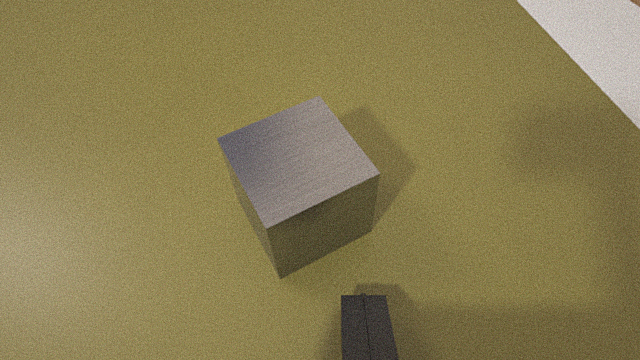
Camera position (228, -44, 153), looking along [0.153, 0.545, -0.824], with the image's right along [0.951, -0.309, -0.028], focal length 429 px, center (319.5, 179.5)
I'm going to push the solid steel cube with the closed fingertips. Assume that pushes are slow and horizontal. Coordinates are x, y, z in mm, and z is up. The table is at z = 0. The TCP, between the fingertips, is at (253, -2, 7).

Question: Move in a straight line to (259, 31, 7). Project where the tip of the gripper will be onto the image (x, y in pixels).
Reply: (346, 222)

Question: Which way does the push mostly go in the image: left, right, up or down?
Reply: up

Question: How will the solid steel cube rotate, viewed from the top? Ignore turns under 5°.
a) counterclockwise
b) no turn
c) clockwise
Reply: a

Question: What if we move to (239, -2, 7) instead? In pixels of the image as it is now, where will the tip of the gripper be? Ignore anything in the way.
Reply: (326, 319)

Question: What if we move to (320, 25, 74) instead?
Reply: (571, 56)
